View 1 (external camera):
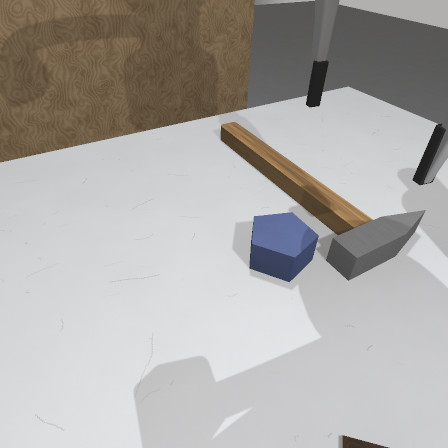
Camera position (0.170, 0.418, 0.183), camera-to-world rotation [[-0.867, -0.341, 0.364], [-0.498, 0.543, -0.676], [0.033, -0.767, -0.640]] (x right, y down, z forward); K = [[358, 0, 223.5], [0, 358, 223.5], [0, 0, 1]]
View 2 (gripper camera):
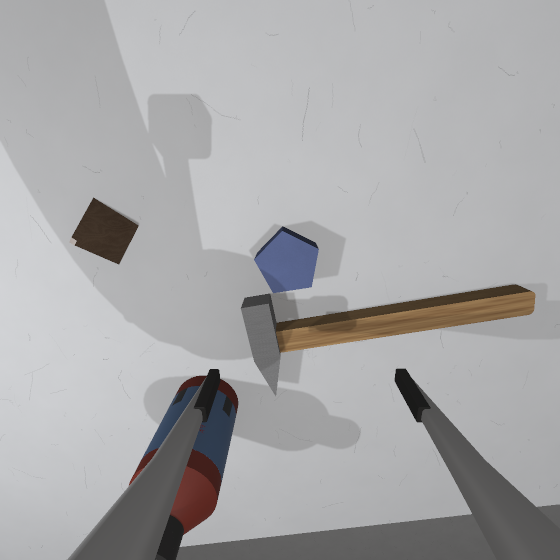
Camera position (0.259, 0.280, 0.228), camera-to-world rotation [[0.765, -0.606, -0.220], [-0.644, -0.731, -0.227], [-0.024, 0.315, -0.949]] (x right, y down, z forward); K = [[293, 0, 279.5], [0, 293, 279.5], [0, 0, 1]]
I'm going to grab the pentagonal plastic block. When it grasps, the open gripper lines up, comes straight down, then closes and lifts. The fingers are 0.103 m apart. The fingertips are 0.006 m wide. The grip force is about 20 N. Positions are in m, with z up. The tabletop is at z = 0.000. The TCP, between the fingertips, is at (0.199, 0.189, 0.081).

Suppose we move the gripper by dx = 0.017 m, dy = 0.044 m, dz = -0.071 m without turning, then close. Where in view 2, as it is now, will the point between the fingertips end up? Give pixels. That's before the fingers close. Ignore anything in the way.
(282, 268)

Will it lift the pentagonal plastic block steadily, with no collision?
Yes

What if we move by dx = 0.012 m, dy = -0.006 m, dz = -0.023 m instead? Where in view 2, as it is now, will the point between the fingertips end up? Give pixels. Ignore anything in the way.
(325, 349)

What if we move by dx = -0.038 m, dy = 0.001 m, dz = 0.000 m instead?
(258, 406)

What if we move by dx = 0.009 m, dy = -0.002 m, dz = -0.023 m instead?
(316, 347)

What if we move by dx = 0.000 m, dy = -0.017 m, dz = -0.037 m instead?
(318, 358)
